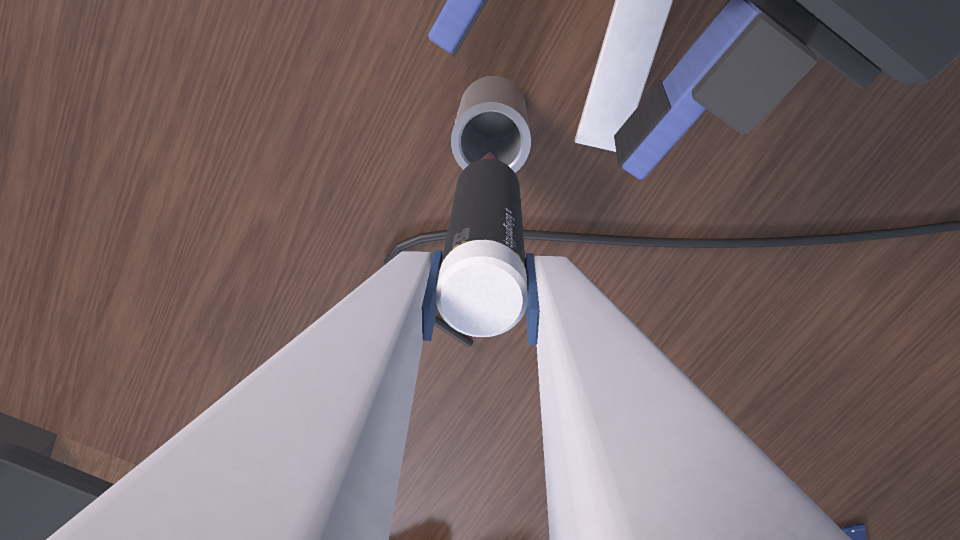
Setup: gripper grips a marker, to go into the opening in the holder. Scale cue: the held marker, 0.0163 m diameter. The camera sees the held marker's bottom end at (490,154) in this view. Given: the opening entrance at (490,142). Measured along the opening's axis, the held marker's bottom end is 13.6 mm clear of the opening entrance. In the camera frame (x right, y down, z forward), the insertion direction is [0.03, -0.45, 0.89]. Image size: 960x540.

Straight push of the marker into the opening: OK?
Yes. It's lined up and straight, so guide it straight in.

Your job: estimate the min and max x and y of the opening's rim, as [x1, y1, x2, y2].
[460, 112, 520, 171]

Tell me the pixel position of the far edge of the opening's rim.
(489,171)

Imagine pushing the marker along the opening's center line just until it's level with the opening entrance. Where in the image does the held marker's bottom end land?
(490,142)
